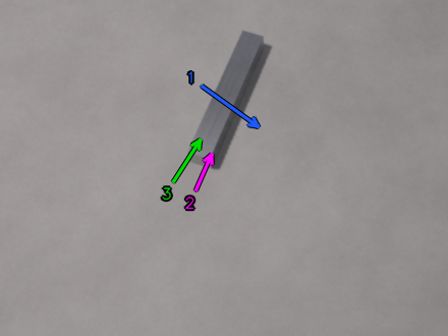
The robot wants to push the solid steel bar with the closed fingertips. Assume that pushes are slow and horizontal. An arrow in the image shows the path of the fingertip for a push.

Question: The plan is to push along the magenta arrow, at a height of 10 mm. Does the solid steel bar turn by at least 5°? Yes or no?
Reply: No
